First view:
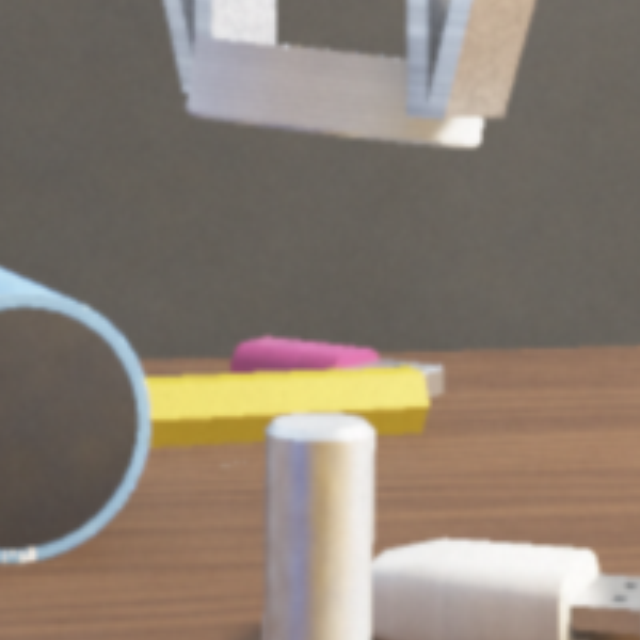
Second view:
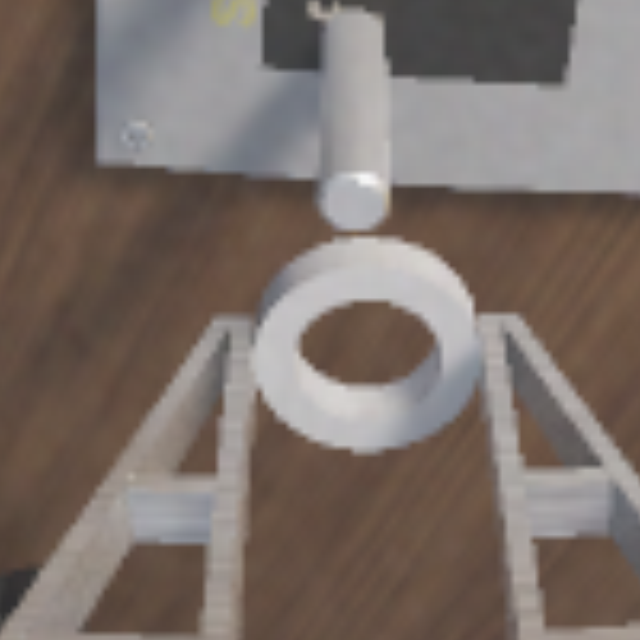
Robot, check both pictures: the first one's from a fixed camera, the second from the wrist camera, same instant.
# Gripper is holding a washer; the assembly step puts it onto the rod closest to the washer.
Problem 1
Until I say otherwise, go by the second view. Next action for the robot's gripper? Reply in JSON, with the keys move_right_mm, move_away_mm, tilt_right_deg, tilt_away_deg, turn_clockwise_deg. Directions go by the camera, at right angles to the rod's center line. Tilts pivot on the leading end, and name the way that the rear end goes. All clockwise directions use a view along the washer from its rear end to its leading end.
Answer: {"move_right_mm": -1.0, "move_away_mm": -0.1, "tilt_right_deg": -1, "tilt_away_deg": 6, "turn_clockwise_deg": 0}
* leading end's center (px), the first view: (332, 130)
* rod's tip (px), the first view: (319, 421)
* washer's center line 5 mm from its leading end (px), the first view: (340, 59)
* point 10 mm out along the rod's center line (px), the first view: (321, 283)
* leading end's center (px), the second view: (365, 329)
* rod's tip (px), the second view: (354, 206)
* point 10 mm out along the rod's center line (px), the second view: (354, 261)
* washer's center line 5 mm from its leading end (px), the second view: (367, 358)
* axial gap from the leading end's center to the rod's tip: 20.9 mm
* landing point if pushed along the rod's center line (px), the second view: (363, 206)
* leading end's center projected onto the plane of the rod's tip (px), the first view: (328, 423)
